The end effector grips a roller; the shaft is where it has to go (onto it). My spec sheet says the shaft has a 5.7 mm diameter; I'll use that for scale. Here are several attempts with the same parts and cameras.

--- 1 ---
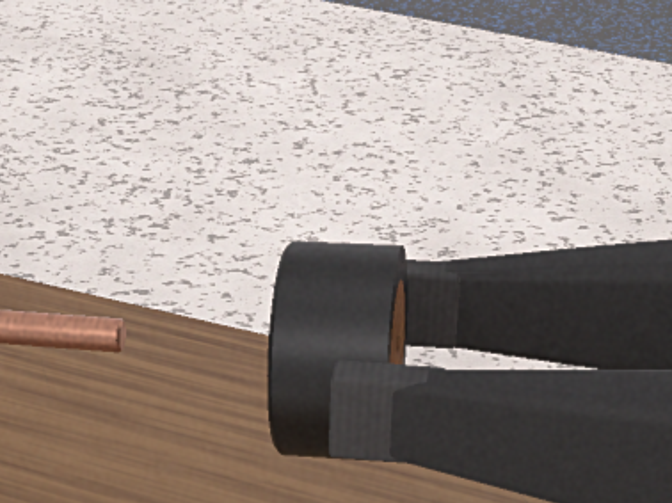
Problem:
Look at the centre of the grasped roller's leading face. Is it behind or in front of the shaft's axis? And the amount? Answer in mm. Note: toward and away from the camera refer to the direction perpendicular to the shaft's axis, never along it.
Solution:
0.1 mm in front
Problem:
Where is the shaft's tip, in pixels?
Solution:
(122, 335)
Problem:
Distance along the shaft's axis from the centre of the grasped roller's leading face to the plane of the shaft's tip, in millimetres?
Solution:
26.8 mm

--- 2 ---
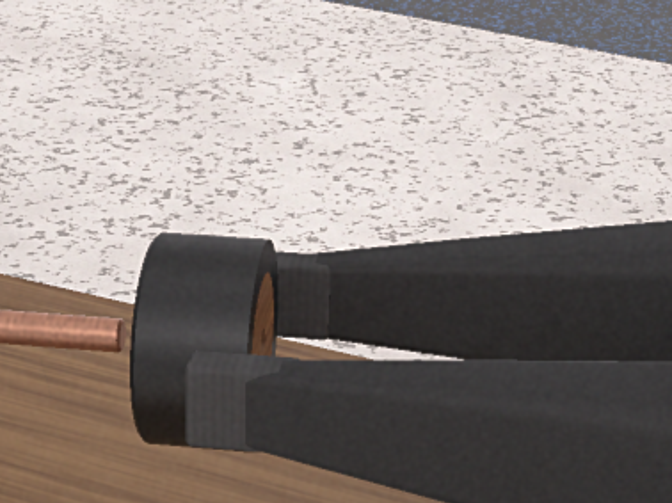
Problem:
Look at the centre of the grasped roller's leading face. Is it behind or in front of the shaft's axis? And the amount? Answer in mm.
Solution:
0.0 mm
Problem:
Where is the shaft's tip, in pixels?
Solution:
(122, 335)
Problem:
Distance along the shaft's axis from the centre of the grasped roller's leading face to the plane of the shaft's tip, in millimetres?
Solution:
4.9 mm

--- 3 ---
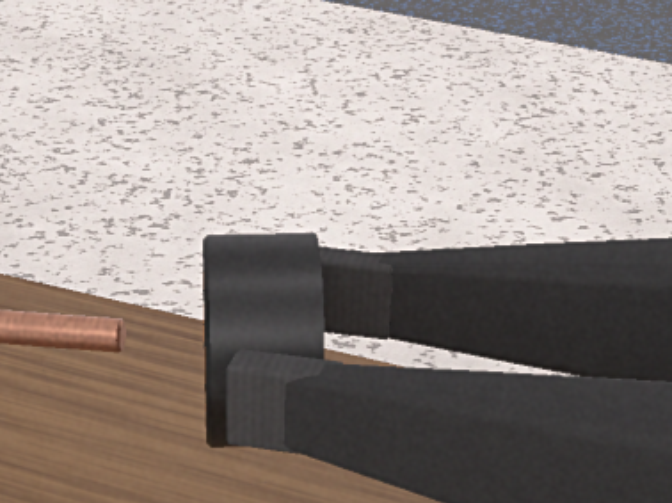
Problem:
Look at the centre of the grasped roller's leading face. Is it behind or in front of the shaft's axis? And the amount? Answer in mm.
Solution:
0.1 mm in front
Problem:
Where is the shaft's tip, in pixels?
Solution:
(122, 335)
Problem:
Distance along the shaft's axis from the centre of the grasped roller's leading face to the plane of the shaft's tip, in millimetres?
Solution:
13.6 mm

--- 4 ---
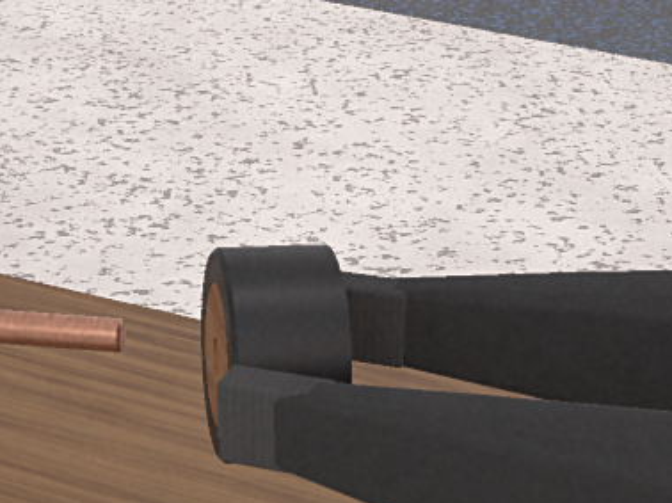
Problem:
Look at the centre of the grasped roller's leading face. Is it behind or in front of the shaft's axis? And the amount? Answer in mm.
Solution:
4.7 mm in front
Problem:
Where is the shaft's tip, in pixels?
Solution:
(122, 335)
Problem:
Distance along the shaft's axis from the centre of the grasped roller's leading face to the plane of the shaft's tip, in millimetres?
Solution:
16.5 mm

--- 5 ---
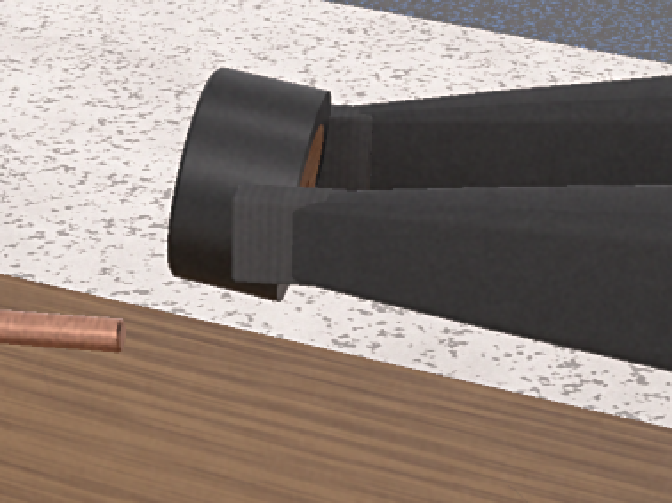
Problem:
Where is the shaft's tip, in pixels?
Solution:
(122, 335)
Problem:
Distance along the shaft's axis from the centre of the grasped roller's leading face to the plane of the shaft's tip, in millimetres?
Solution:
10.3 mm

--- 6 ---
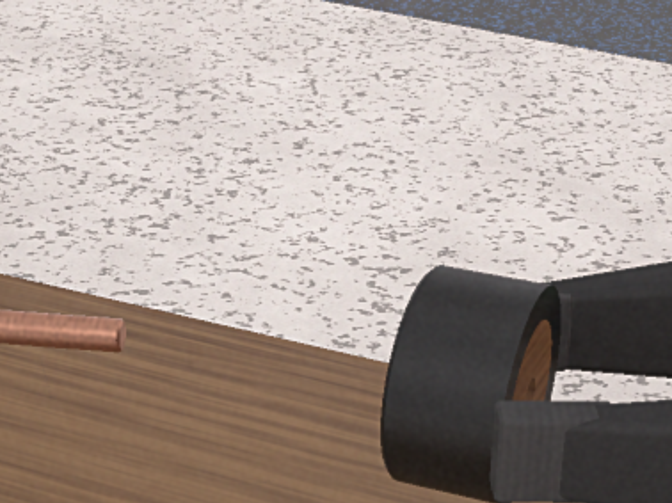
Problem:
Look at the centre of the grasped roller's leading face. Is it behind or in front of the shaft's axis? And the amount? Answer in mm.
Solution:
4.6 mm in front
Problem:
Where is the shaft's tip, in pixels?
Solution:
(122, 335)
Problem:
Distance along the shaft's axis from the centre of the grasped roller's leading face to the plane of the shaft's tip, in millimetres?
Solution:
48.7 mm
